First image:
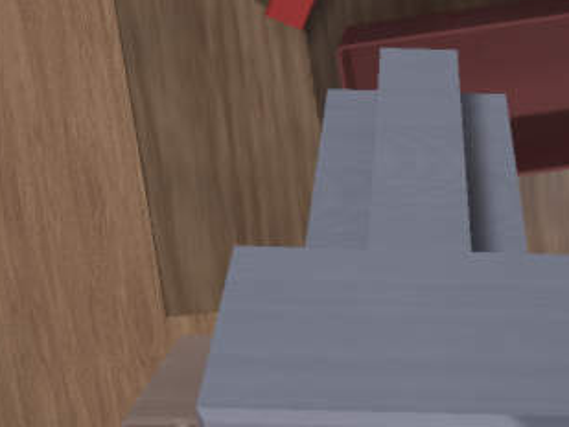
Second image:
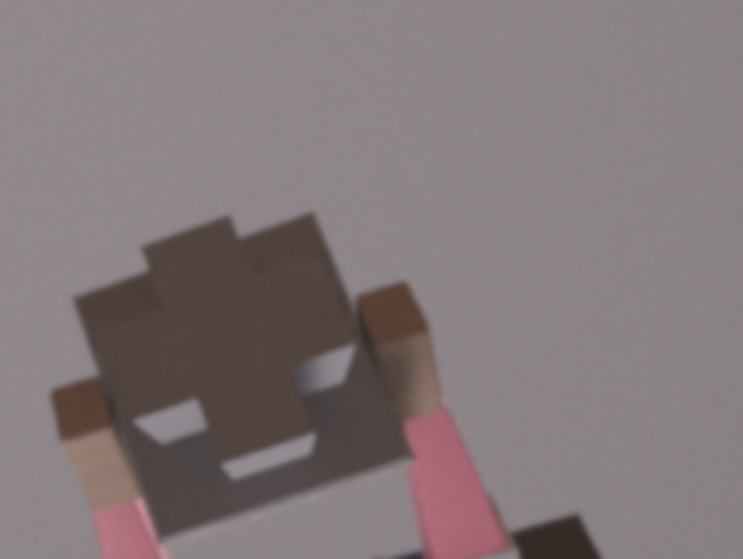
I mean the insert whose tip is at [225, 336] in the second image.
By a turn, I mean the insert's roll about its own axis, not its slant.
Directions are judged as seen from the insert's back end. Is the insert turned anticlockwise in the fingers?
no

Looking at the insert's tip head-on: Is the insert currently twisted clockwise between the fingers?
no
